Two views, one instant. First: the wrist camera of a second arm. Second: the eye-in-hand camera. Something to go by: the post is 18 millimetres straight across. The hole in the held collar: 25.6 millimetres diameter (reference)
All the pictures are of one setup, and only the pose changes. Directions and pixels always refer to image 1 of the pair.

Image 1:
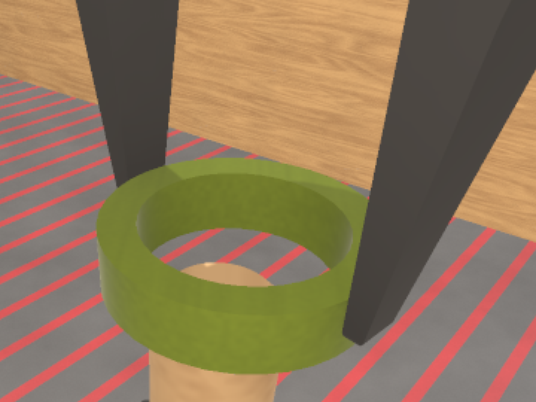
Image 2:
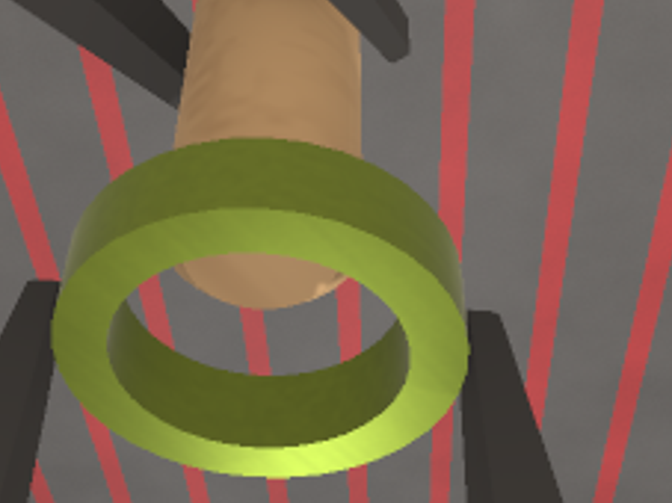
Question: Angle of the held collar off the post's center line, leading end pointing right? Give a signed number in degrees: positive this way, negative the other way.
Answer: -0.1
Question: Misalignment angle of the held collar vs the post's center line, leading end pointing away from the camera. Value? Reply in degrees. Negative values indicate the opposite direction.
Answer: 0.0
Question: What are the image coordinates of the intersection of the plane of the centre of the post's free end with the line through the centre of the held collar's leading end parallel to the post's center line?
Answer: (237, 281)

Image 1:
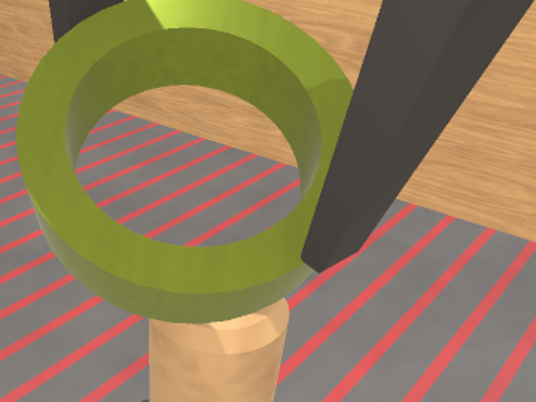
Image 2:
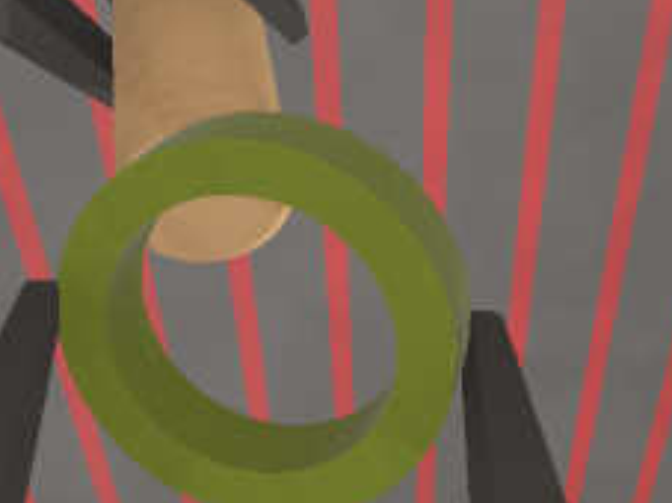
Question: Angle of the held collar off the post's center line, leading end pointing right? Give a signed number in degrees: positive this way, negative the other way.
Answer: -3.8
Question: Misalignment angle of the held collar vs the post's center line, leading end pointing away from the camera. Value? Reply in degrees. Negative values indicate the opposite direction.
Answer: +30.2
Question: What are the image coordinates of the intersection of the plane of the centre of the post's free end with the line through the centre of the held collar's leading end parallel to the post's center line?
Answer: (185, 280)
